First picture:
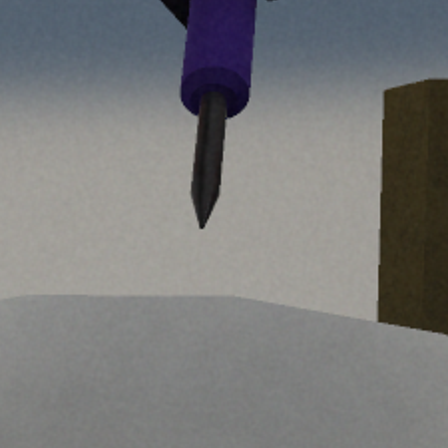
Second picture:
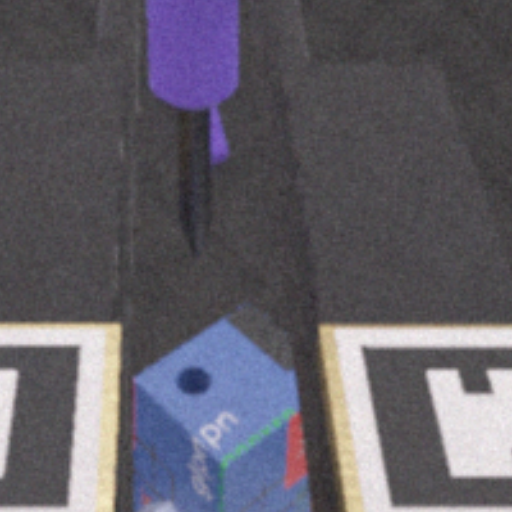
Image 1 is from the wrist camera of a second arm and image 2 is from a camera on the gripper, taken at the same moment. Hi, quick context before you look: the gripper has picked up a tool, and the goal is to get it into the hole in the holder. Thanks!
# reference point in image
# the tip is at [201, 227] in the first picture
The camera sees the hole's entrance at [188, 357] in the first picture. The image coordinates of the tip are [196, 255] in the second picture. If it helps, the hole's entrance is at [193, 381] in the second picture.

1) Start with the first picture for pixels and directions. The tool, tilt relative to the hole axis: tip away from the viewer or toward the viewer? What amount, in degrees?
Toward, 1°

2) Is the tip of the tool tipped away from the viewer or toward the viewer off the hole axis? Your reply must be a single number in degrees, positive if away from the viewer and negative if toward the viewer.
-1

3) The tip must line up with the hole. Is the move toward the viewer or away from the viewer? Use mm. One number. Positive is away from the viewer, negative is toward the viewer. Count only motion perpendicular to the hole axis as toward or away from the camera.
0.6

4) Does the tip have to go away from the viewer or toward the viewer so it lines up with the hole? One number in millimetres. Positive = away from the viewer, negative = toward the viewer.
0.6

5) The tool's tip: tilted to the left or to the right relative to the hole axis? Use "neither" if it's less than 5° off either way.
neither

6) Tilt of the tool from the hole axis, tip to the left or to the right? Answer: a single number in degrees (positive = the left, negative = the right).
-1

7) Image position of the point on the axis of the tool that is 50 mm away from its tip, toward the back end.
[221, 25]

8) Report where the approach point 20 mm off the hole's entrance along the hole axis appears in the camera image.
[200, 257]

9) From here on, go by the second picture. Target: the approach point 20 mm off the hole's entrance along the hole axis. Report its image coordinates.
[195, 282]

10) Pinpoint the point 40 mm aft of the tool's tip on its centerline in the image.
[193, 28]

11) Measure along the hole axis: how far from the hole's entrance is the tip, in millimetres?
25.8 mm

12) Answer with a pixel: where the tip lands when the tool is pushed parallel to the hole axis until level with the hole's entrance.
[194, 384]

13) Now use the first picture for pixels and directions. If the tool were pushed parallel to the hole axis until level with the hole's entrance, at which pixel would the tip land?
[185, 354]

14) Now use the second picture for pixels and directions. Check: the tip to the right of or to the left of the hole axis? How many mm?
Right, 0.1 mm
